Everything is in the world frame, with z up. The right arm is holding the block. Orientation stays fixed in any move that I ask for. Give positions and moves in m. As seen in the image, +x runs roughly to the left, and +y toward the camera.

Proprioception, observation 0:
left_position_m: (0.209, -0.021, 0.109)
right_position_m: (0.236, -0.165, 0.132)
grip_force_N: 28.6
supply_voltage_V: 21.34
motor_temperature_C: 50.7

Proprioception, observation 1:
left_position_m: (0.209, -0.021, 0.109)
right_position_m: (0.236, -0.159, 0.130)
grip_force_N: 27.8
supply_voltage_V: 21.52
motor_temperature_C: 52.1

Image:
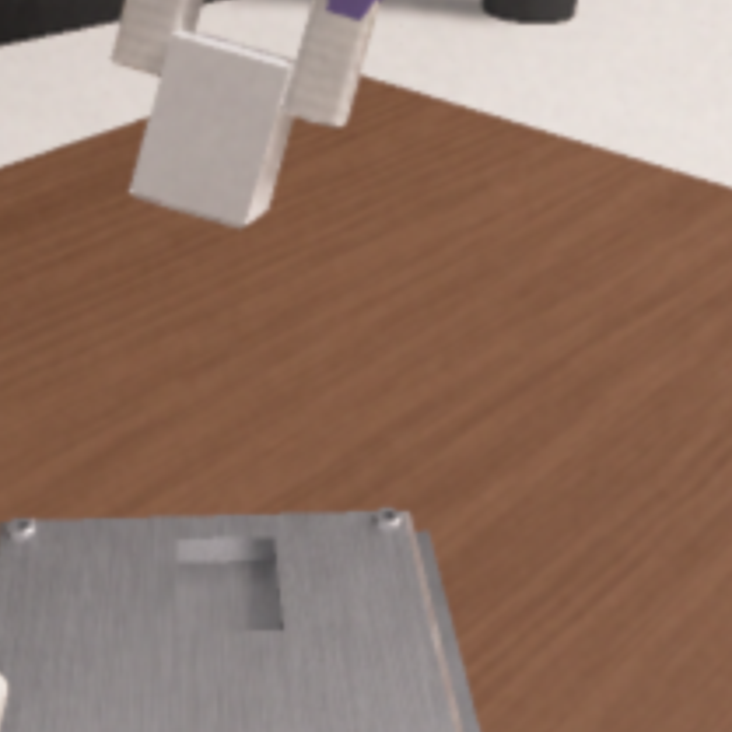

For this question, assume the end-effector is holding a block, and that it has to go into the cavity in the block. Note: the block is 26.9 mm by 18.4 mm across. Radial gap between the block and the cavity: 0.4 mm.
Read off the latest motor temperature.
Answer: 52.1 C
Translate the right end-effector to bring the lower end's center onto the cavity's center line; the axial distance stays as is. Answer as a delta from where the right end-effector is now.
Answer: (-0.005, -0.005, 0.000)
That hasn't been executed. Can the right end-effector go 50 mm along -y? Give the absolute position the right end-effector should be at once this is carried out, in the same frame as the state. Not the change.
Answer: (0.236, -0.209, 0.130)
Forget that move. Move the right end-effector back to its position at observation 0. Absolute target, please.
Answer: (0.236, -0.165, 0.132)
